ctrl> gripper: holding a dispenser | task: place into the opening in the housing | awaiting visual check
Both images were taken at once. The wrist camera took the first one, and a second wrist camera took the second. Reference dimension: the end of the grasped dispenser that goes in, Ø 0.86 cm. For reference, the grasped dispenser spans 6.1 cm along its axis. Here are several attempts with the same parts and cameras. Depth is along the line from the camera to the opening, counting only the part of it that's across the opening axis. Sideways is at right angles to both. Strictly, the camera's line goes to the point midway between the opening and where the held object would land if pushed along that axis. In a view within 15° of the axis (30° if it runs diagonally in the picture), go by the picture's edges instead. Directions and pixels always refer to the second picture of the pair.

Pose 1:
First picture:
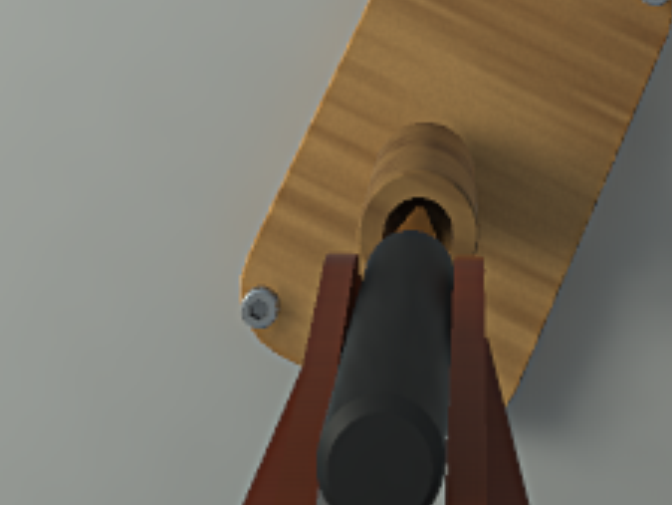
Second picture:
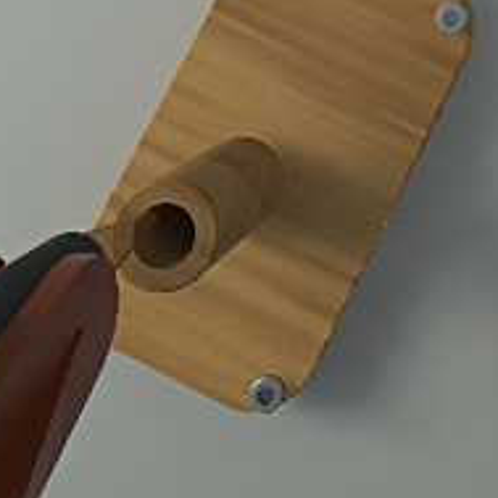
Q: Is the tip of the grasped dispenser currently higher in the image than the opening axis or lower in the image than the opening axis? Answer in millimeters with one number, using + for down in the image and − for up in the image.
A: -4.2
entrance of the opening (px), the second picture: (164, 236)

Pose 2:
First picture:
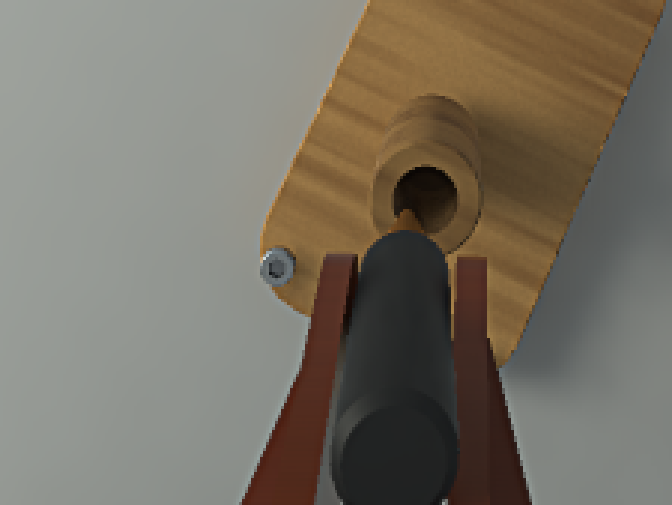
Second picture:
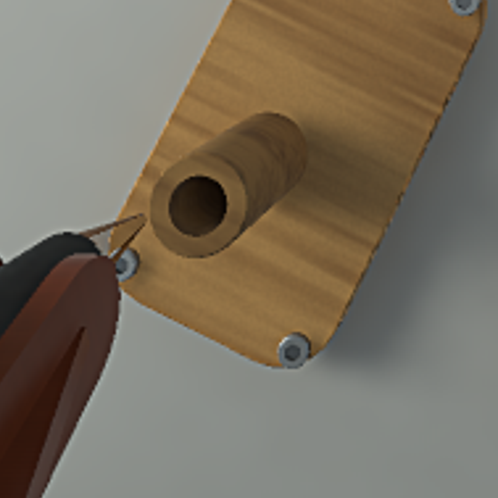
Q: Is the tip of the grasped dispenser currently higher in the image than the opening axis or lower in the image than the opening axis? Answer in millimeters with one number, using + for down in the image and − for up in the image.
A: -2.9
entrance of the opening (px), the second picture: (198, 205)

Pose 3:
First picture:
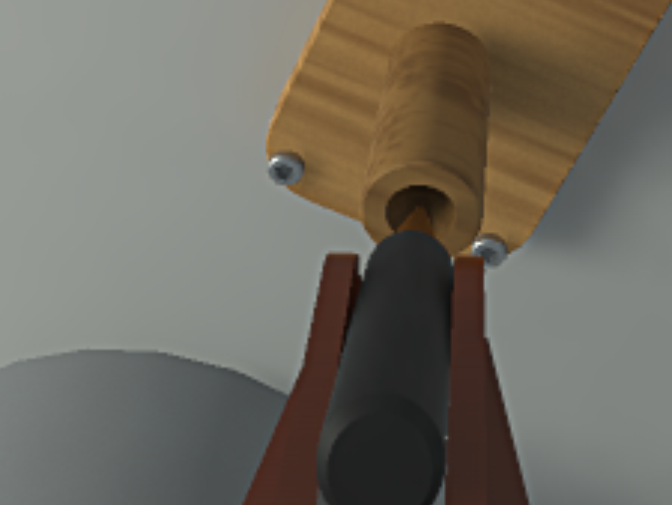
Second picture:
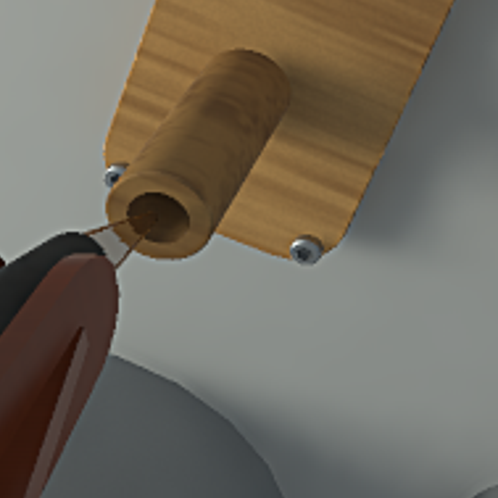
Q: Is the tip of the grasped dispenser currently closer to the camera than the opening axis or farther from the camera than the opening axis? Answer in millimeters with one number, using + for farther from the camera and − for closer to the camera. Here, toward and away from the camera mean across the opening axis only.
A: -1.2
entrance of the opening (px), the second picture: (158, 218)

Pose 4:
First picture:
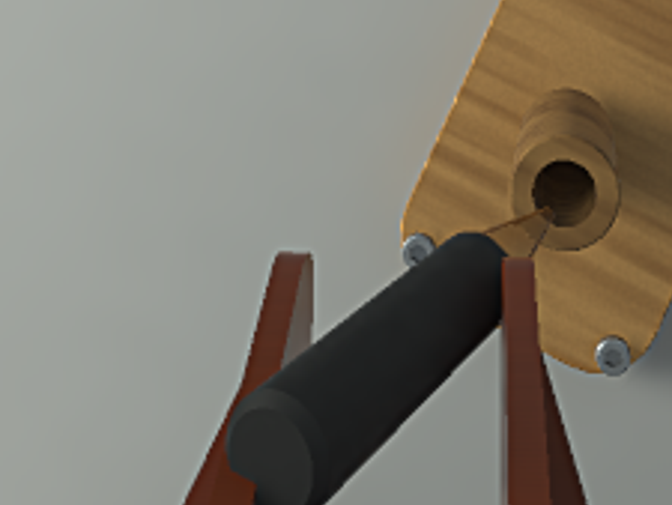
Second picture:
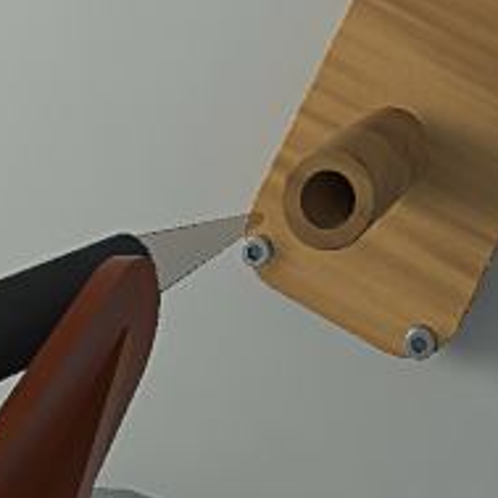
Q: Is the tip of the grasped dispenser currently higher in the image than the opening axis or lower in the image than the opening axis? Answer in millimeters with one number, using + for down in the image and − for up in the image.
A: -3.9
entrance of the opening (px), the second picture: (327, 199)

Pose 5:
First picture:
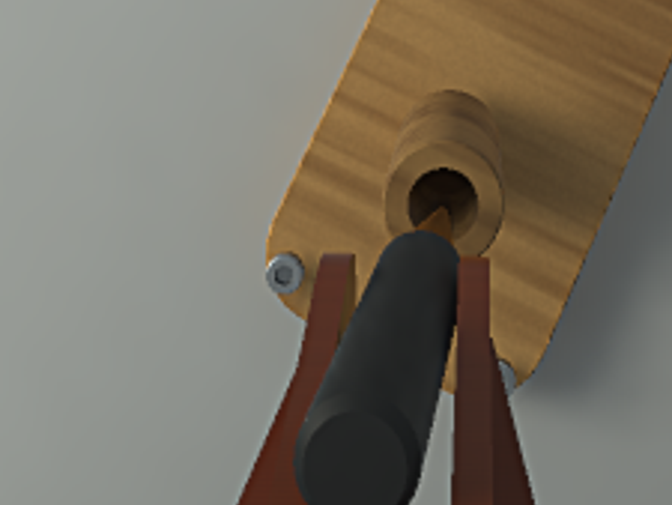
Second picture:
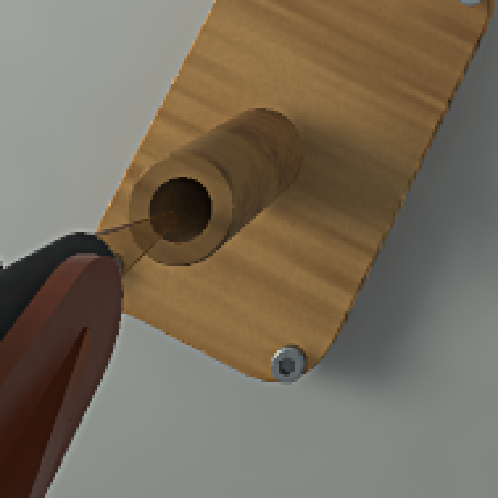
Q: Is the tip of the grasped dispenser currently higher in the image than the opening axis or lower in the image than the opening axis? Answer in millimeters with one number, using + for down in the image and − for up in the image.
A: 0.3
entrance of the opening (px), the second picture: (180, 209)
